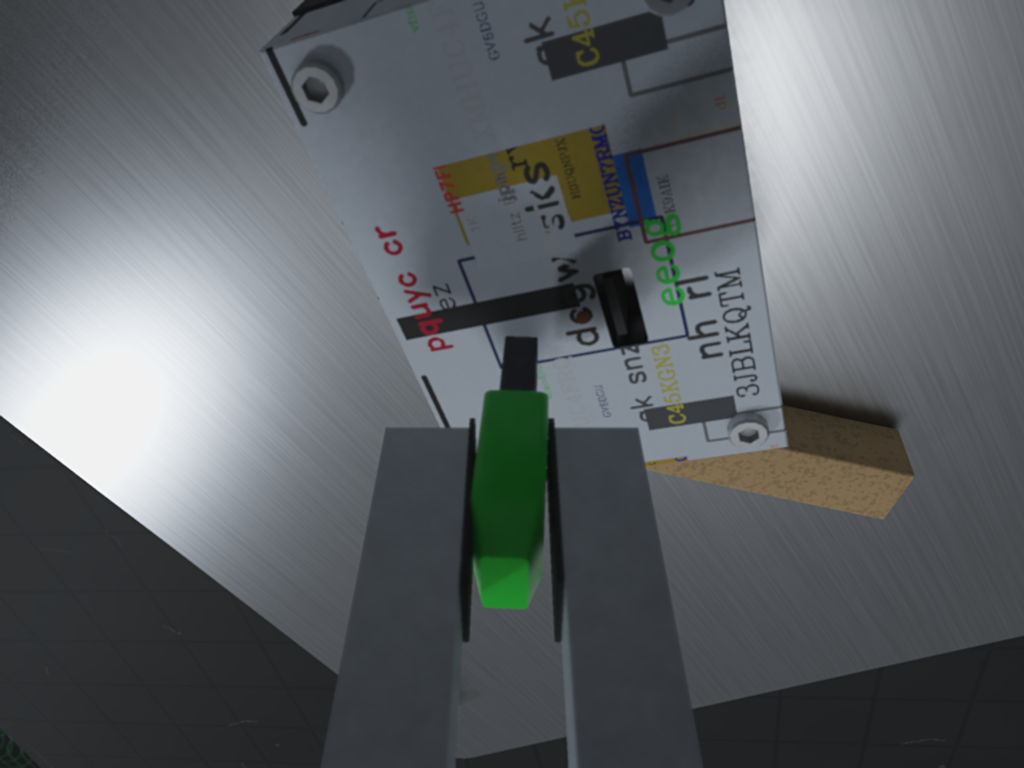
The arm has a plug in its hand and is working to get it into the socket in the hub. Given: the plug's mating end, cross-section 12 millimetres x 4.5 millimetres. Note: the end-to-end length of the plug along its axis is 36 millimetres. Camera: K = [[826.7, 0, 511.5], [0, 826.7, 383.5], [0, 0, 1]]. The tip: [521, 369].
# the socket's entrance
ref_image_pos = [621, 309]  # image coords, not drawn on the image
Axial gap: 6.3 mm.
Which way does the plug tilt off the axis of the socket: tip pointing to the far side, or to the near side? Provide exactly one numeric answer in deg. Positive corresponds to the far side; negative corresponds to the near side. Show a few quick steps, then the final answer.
If it were straight, the plug would be seen about 39° from end-on
It's seen about 40° from end-on
Its back end leans 40 - 39 = 1° to the far side, so its tip points to the near side
So: -1

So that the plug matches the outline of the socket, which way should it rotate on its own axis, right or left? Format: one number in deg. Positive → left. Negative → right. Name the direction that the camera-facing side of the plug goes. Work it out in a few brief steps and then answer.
Across its tip, its midline runs from [505, 369] to [537, 370]
Matched to the socket, that would run from [506, 372] to [536, 366]
So it's rolled about 17° right
So: 17

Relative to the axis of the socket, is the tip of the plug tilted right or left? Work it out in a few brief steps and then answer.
Tip at [521, 369]
30 mm back along its center line: [507, 540]
If it were straight, that would be at [493, 536]
The difference has a component of 14.0 px right
At about 8.93 px/mm, that's 14.0 / 8.93 = 1.6 mm
Its back end leans asin(1.6 / 30) = 3° that way, so its tip points left
So: left

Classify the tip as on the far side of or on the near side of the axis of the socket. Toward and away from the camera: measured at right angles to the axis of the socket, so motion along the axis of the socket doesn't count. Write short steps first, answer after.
Tip at [521, 369], socket at [621, 309]
Gap along the axis ≈ 6.3 mm
Pushed straight in, it lands at [525, 342]
Its miss has a component of 41.9 px to the far side
Scale that way ≈ 5.74 px/mm
Offset = 41.9 / 5.74 = 7.3 mm
So: far side

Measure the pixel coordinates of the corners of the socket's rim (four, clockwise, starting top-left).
[591, 274], [630, 266], [649, 342], [613, 348]

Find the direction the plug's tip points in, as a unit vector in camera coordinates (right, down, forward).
[0.06, -0.65, 0.76]

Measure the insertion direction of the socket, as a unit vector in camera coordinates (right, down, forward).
[0.11, -0.64, 0.76]

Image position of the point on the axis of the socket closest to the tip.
[620, 336]
